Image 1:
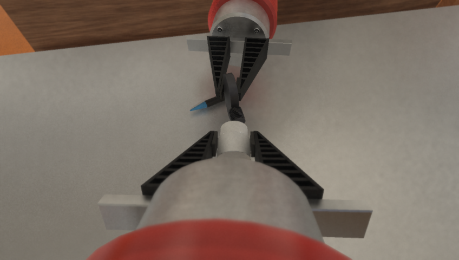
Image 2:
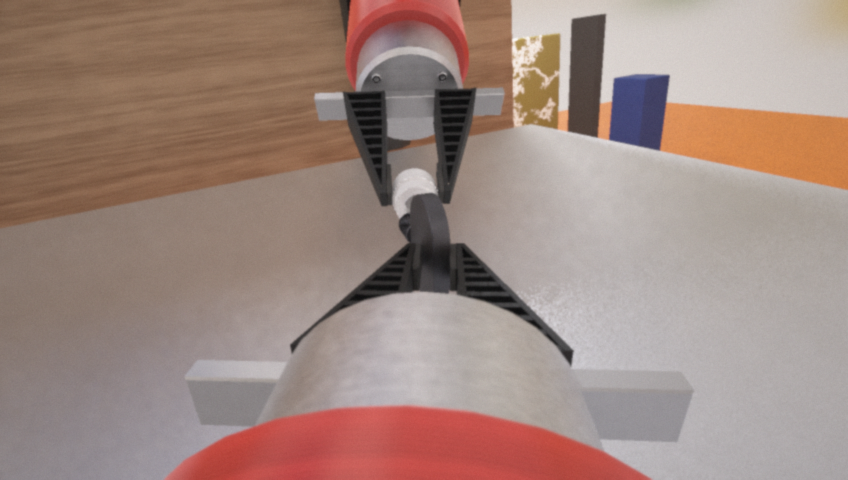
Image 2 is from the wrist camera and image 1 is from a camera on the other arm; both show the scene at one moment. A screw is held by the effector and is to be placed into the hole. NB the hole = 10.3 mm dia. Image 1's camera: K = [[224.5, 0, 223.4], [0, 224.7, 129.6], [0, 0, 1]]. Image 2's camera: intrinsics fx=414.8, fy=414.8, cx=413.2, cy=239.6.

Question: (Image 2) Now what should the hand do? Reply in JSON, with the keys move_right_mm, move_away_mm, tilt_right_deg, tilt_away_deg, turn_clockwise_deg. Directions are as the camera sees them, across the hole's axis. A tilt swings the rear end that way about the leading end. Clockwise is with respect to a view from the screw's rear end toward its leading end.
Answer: {"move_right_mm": 3.9, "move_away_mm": -3.5, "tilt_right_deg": -14, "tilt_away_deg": -1, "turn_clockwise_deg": 0}
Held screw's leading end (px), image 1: (239, 122)
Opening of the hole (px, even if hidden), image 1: (234, 128)
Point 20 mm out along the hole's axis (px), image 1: (234, 106)
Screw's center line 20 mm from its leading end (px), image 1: (232, 102)
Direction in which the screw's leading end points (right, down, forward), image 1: [0.21, 0.78, -0.58]
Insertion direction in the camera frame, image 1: [-0.03, 0.81, -0.58]
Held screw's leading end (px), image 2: (409, 222)
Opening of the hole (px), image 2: (416, 207)
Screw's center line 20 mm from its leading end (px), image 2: (424, 242)
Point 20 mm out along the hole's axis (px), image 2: (419, 224)
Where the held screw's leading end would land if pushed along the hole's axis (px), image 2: (408, 215)
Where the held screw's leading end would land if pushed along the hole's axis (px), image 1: (239, 131)
